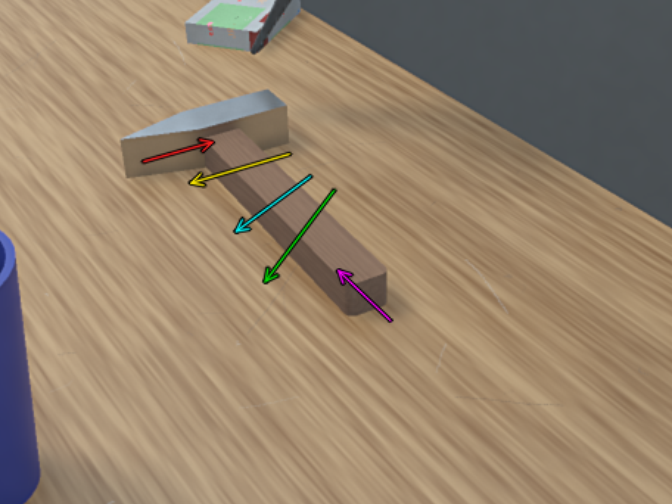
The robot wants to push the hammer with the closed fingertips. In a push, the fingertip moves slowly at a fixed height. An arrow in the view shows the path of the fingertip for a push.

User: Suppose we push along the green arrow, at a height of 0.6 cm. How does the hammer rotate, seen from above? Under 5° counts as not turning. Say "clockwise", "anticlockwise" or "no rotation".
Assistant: clockwise
